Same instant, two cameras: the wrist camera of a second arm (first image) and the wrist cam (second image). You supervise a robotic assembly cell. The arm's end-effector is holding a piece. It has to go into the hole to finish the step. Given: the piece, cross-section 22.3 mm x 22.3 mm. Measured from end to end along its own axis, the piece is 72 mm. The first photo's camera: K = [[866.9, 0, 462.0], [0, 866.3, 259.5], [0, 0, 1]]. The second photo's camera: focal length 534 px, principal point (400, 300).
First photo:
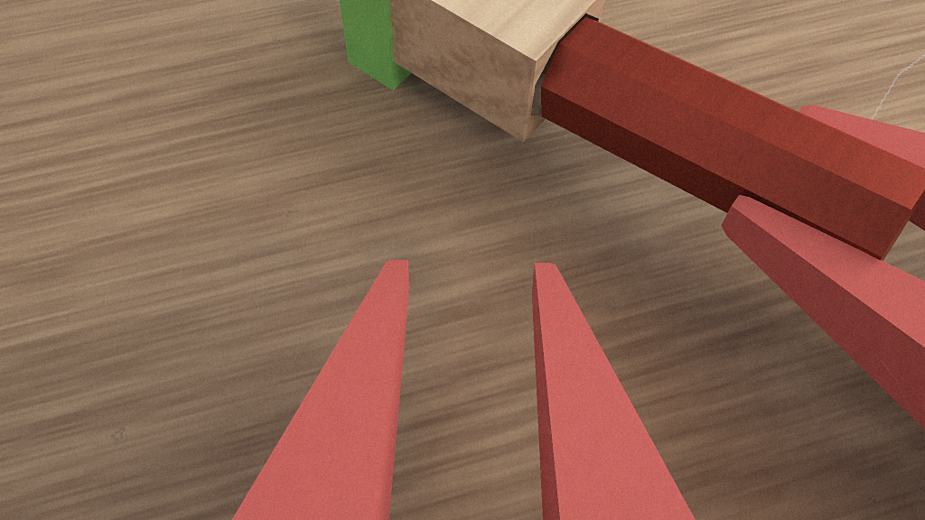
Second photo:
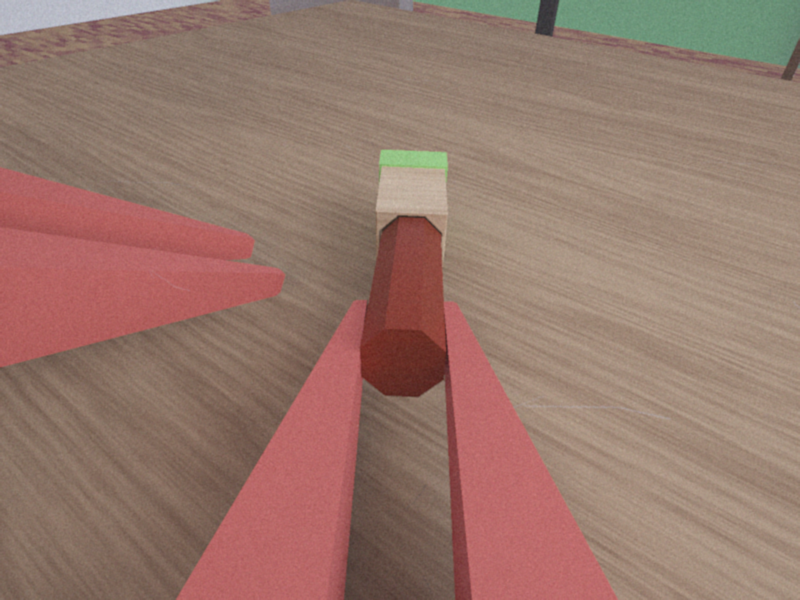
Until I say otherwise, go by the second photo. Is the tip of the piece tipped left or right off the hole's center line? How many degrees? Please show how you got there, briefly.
Tip at (410, 245)
50 mm back along its center line: (405, 317)
If it were straight, that would be at (408, 334)
The difference has a component of 2.9 px left
At about 3.32 px/mm, that's 2.9 / 3.32 = 0.9 mm
Its back end leans asin(0.9 / 50) = 1° that way, so its tip points right
Answer: Right, 1°

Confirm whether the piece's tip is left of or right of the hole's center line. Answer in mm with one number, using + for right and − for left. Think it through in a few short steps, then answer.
Tip at (410, 245), hole at (410, 242)
Gap along the axis ≈ 1.6 mm
Pushed straight in, it lands at (411, 242)
Its miss has a component of 0.7 px right
Scale that way ≈ 2.63 px/mm
Offset = 0.7 / 2.63 = 0.3 mm
Answer: 0.3

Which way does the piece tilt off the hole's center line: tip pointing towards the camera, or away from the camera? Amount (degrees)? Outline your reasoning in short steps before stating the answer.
Tip at (410, 245)
50 mm back along its center line: (405, 317)
If it were straight, that would be at (408, 334)
The difference has a component of 15.8 px towards the camera
At about 2.49 px/mm, that's 15.8 / 2.49 = 6.3 mm
Its back end leans asin(6.3 / 50) = 7° that way, so its tip points away from the camera
Answer: Away, 7°
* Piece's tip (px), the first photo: (571, 69)
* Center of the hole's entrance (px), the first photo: (564, 66)
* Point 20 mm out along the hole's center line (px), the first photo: (643, 112)
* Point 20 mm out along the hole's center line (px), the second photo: (409, 273)
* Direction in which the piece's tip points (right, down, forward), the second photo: [0.05, -0.52, 0.85]
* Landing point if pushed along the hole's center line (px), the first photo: (565, 66)

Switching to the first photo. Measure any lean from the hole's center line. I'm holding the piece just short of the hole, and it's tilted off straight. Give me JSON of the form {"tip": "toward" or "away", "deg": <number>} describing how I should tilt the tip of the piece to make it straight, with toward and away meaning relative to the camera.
{"tip": "toward", "deg": 6}
